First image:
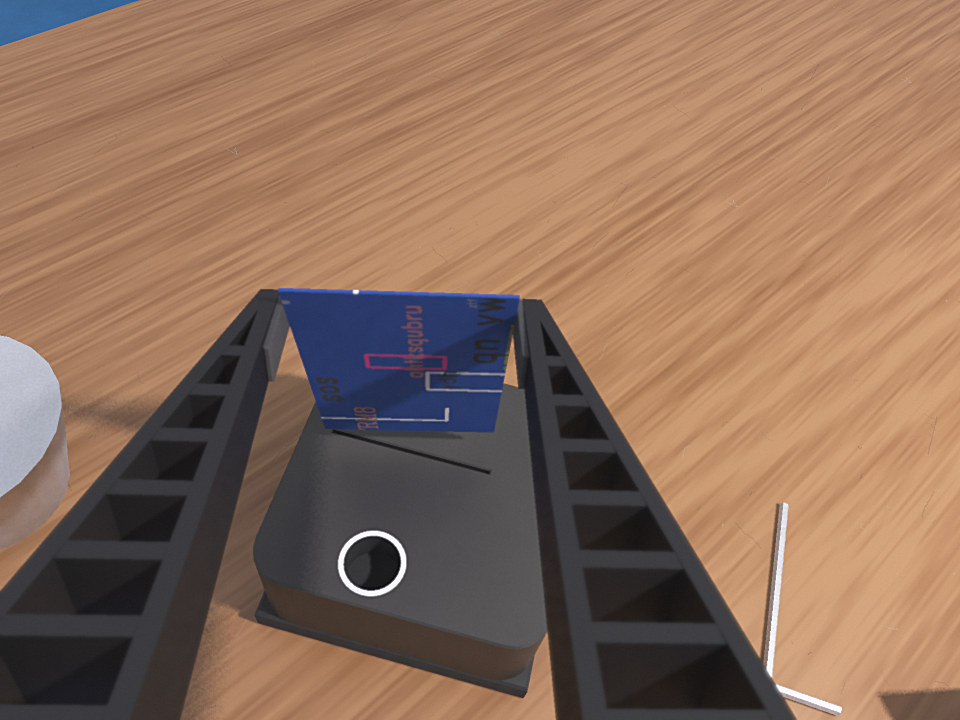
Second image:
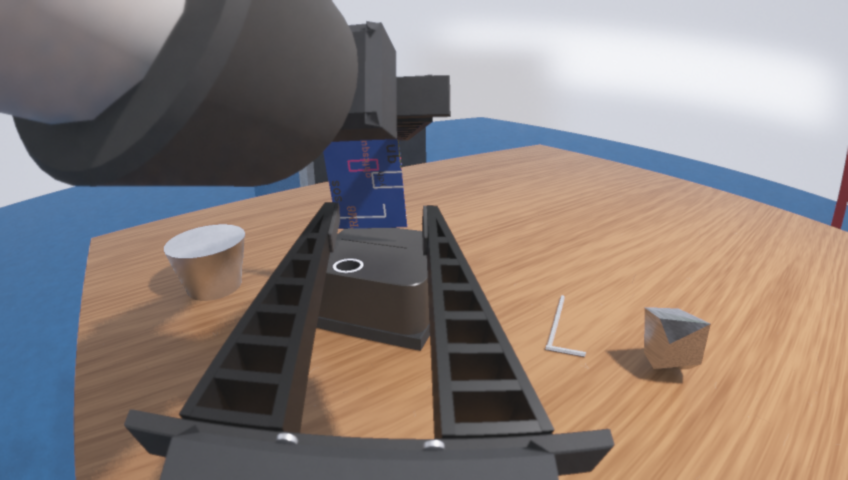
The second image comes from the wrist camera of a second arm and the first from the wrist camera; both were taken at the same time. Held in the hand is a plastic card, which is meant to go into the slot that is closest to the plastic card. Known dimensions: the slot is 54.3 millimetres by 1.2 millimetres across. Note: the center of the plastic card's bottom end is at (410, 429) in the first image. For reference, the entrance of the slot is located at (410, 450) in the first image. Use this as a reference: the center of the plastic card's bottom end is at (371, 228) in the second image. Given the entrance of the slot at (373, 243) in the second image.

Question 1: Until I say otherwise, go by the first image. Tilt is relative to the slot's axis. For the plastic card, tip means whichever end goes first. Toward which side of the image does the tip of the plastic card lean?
Right

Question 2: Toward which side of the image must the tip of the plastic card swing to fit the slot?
Left

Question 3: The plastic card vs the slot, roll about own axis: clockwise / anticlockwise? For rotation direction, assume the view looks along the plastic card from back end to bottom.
anticlockwise

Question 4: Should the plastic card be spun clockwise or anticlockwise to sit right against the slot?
clockwise

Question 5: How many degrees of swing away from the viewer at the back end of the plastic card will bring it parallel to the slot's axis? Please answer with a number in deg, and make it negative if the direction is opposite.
+9.3

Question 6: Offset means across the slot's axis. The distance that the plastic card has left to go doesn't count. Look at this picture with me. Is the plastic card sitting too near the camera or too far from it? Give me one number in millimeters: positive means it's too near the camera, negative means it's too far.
-1.1 mm

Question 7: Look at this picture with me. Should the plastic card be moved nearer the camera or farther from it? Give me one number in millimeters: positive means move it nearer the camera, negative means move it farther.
+1.1 mm

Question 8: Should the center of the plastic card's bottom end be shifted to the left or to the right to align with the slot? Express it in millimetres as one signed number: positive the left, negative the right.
-0.5

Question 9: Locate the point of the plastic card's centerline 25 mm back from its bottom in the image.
(407, 399)

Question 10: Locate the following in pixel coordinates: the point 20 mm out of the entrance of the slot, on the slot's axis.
(412, 419)

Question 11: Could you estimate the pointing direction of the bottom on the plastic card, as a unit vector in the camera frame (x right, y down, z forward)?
[-0.05, 0.44, 0.90]

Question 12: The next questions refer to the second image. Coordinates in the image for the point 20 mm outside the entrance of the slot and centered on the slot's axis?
(371, 218)

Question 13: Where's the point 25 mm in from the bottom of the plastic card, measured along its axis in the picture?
(367, 198)

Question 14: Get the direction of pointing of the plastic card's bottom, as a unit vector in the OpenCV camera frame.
[0.07, 0.85, 0.53]

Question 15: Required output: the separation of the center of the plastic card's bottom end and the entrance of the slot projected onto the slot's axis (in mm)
12.0

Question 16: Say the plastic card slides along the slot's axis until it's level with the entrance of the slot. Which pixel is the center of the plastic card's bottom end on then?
(372, 242)

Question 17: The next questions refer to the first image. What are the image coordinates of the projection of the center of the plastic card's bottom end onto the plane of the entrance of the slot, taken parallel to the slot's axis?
(409, 447)

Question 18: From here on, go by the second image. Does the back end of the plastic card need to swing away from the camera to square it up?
Yes

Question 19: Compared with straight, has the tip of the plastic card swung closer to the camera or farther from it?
farther

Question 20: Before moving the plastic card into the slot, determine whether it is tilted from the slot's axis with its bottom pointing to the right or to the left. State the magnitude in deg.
4.4° right

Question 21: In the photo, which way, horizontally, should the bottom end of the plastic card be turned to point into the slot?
Left

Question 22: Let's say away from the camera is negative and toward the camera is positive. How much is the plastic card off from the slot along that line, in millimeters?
-1.2 mm

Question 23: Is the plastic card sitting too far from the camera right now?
Yes
